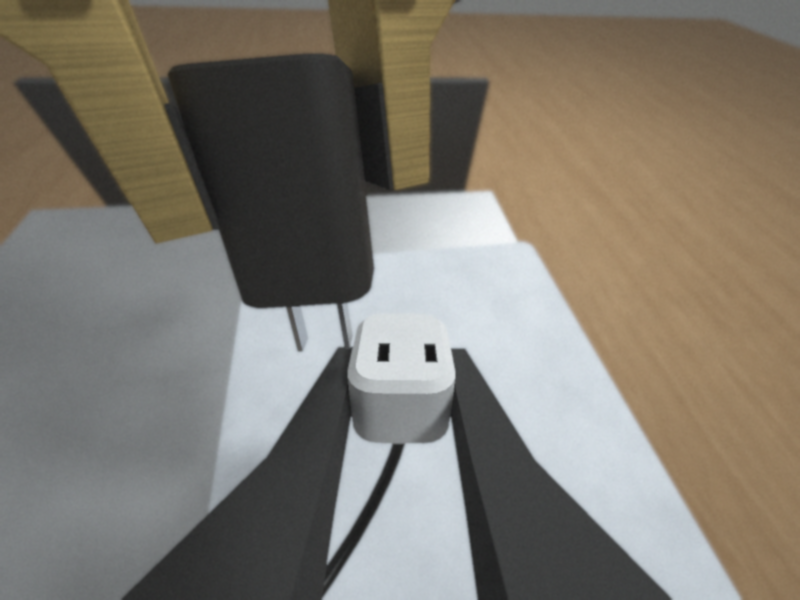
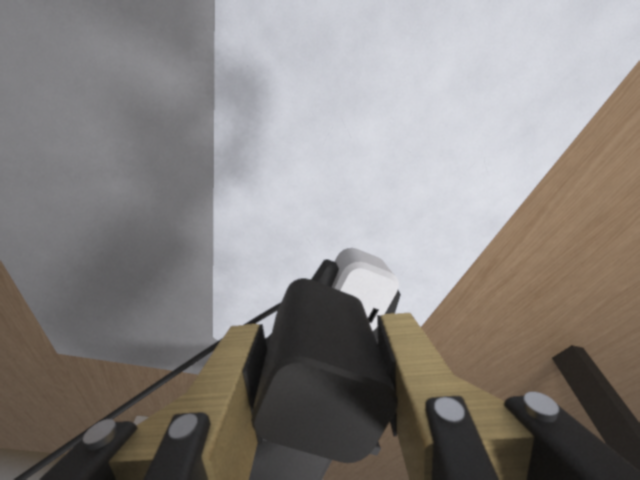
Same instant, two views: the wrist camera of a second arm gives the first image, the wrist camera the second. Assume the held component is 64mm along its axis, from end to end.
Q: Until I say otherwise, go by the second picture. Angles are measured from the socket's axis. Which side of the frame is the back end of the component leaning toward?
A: Left

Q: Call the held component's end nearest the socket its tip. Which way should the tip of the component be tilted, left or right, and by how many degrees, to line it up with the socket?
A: Left, 2 degrees

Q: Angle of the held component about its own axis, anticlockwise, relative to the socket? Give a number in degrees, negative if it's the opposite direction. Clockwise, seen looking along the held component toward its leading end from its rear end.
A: 1

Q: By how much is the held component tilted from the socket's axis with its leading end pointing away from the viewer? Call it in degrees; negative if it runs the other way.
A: 4

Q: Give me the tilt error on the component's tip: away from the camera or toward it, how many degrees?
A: Away from the camera, 4°

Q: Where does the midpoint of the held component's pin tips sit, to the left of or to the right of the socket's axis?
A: left

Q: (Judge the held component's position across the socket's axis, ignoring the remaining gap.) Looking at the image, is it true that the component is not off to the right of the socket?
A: Yes

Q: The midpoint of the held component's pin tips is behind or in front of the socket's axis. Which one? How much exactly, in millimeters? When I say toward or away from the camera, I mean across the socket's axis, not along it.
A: 15.8 mm in front

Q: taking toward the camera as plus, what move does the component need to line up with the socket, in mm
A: -15.8 mm

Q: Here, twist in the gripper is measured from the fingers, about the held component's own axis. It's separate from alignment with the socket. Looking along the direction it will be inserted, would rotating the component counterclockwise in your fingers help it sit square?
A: Yes

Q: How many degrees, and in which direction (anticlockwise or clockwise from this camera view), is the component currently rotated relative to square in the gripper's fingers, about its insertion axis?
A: 28°, clockwise

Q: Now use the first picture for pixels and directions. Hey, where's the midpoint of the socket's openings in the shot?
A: (407, 352)

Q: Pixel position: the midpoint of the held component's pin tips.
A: (326, 344)

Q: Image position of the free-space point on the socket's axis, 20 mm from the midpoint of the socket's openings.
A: (408, 287)

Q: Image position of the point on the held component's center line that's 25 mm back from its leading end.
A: (308, 259)

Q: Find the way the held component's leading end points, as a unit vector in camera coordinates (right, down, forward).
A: [0.07, 0.88, 0.47]

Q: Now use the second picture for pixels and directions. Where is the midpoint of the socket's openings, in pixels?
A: (360, 311)

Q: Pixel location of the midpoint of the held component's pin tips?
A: (318, 292)

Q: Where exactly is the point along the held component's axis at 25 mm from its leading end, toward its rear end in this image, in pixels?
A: (319, 323)

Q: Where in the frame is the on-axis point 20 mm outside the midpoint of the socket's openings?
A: (371, 339)

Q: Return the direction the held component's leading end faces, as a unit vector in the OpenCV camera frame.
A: [-0.04, -0.27, 0.96]

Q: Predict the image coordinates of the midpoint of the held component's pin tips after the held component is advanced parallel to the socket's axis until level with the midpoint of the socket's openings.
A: (318, 292)

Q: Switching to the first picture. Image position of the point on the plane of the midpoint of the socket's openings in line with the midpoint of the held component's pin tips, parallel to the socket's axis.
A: (326, 346)
